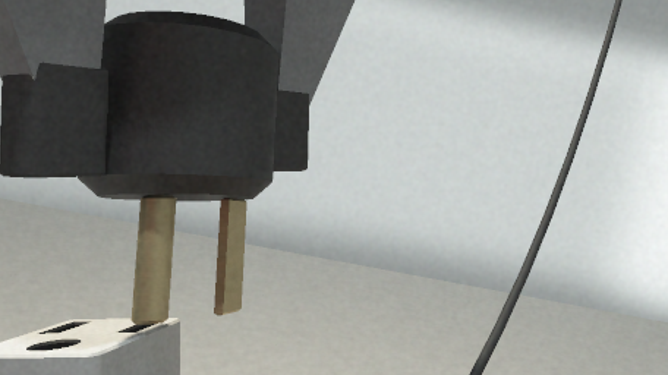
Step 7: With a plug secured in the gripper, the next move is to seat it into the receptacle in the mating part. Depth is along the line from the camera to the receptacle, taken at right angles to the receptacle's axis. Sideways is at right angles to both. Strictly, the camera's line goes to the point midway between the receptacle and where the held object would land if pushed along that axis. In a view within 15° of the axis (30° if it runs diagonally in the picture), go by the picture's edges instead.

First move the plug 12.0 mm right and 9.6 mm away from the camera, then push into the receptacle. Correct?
No. That move goes the wrong way. Swing the plug's back end 3 degrees left and 5 degrees toward the camera, pivoting on its tip. Shift the plug 12.0 mm left and 9.6 mm away from the camera. Then guide it straight in.

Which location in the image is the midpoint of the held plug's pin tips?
(172, 317)

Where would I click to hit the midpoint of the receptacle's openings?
(82, 334)

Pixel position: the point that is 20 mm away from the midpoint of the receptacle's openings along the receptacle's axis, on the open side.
(84, 209)

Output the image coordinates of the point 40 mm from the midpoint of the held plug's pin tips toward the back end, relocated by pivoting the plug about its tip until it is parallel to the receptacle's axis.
(174, 66)

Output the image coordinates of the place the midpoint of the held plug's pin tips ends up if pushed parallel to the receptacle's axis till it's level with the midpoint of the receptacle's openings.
(171, 335)

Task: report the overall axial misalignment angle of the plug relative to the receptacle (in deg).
6 degrees
